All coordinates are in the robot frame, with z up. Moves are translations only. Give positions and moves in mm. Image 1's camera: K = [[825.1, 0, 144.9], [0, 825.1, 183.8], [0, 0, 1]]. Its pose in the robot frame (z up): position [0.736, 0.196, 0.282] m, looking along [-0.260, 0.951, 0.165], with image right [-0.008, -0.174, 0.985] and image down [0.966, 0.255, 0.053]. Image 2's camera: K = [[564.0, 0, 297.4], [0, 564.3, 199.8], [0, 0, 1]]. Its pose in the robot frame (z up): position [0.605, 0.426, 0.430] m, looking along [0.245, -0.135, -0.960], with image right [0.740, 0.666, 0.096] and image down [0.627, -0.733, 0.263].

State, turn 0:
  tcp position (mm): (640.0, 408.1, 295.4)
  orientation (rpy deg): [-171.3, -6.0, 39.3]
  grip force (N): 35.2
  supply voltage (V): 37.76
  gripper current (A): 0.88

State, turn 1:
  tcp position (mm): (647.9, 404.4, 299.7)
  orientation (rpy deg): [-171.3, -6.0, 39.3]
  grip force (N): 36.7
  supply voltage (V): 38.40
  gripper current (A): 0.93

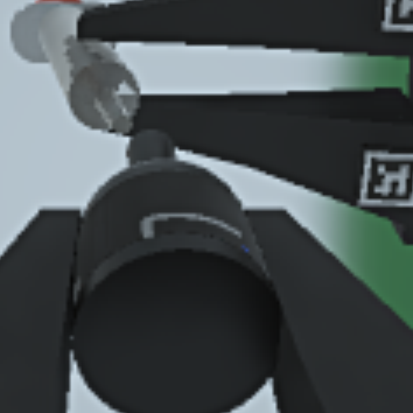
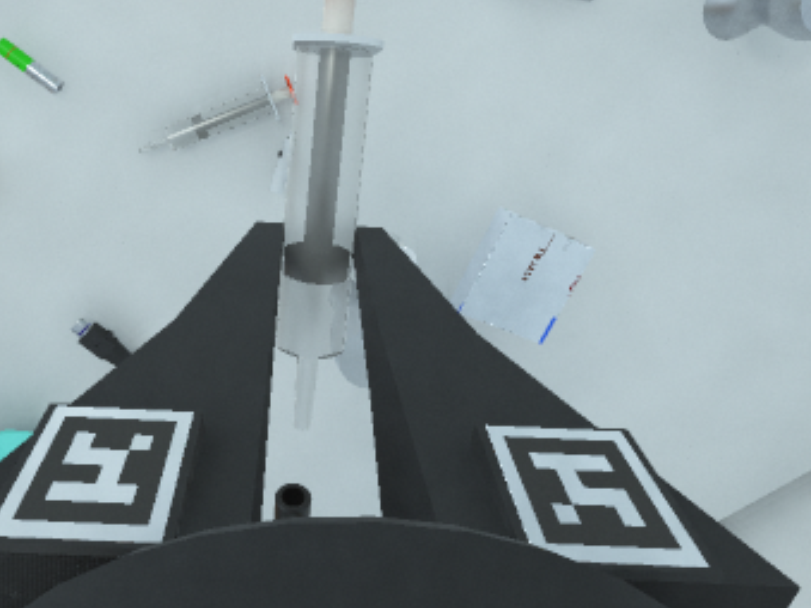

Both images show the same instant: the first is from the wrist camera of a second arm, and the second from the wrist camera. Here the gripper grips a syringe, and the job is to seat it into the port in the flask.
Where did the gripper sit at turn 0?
(640.0, 408.1, 295.4)
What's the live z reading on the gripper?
299.7 mm
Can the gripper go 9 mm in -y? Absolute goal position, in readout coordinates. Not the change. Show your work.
Now at (647.9, 404.4, 299.7)
Move by (0.0, -9.0, 0.0)
x: 647.9 + 0.0 = 647.9
y: 404.4 - 9.0 = 395.4
z: 299.7 + 0.0 = 299.7
Answer: (647.9, 395.4, 299.7)
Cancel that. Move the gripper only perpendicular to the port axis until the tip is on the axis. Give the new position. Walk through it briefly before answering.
Now at (647.9, 404.4, 299.7)
Move by (-1.2, -1.5, 4.9)
x: 647.9 - 1.2 = 646.7
y: 404.4 - 1.5 = 402.9
z: 299.7 + 4.9 = 304.6
Answer: (646.7, 402.9, 304.6)
